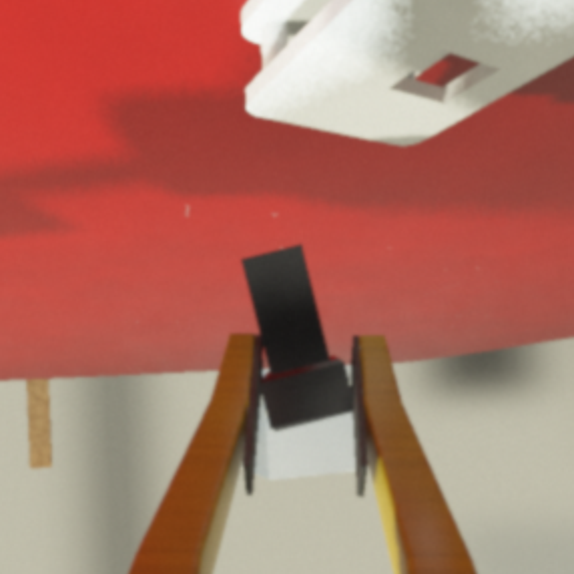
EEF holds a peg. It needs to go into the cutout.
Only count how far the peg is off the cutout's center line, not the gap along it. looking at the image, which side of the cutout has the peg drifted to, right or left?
left

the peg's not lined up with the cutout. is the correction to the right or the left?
to the right

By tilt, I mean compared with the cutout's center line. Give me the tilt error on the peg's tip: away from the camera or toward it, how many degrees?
Toward the camera, 7°

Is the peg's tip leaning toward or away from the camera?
It's leaning toward the camera.

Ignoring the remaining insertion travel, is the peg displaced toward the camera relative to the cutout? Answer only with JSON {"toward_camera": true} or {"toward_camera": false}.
{"toward_camera": false}

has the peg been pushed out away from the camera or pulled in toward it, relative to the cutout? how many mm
pushed out away from the camera, 23.2 mm

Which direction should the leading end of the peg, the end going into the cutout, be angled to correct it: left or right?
right

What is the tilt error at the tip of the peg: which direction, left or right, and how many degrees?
Left, 10°

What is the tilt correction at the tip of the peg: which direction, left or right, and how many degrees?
Right, 10°
